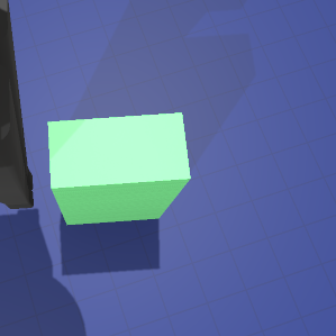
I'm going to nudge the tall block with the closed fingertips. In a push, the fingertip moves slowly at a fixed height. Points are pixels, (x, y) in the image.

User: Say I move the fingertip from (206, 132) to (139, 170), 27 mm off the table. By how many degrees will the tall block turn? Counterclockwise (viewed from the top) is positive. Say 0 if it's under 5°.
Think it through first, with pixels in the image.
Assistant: In the image, it goes mostly left.
The center of mass is at (113, 179). Projected to the push's height, it's at (112, 185).
The push's line passes through the center of mass.
Pushing left, through the center of mass, slides it with almost no turn.
Answer: 0
